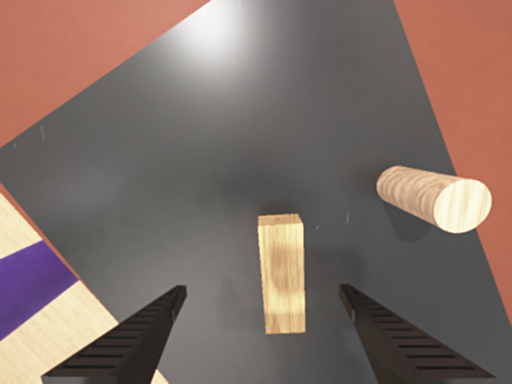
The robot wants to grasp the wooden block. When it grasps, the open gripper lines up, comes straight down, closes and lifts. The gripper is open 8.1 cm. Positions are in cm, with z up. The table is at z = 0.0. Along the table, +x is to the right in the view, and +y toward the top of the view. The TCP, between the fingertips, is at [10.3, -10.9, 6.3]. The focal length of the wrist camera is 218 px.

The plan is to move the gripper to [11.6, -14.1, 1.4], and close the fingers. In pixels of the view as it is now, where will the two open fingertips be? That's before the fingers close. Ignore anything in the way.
[226, 284] and [329, 283]

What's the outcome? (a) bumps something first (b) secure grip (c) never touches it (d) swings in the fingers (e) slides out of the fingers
b

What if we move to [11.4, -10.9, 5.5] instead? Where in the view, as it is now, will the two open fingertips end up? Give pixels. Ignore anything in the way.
[211, 281] and [354, 281]
